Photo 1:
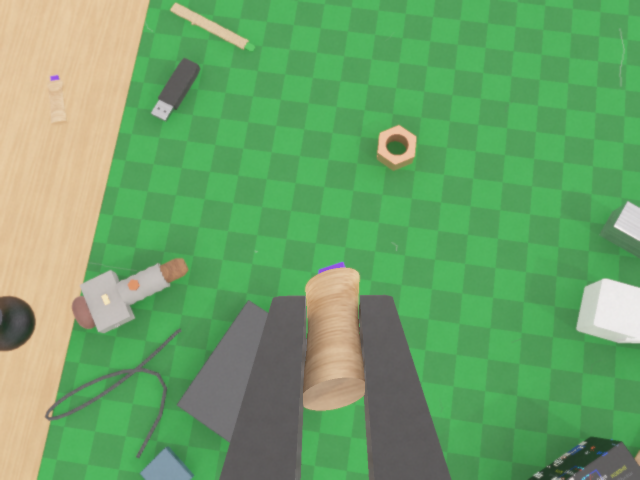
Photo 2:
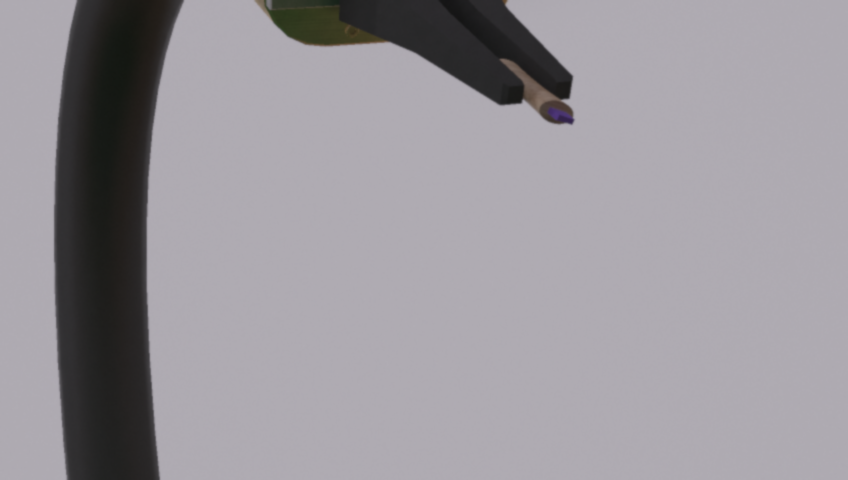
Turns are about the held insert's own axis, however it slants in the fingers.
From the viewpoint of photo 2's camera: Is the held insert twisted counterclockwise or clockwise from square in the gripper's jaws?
clockwise
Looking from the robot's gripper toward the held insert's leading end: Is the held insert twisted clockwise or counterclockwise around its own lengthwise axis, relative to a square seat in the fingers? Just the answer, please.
counterclockwise
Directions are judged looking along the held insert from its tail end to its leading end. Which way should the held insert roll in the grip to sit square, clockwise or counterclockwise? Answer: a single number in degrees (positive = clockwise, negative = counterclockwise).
+21
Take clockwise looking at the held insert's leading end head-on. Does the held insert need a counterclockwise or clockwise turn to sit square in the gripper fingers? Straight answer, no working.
counterclockwise
